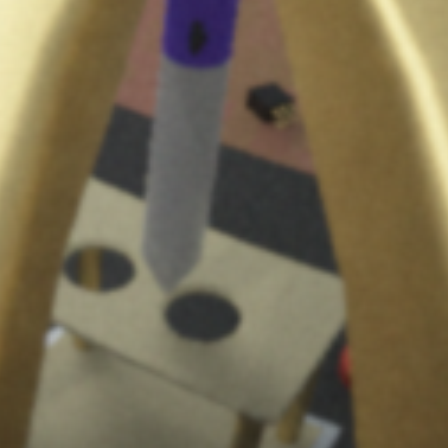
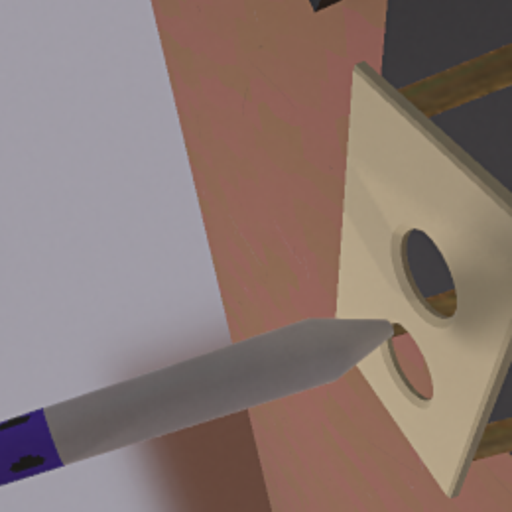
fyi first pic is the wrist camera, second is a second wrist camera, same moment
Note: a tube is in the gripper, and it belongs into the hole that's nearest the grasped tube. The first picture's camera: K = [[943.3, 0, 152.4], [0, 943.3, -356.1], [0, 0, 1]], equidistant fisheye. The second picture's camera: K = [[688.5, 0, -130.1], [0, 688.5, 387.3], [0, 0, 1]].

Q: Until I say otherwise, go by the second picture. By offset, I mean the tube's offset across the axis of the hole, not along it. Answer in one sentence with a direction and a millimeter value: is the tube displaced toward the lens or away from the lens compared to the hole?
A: It is displaced 4.0 mm away from the lens.

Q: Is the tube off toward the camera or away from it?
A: away

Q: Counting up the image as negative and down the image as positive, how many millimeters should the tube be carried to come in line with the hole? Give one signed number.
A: -5.4 mm

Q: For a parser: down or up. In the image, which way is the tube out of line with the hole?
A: down
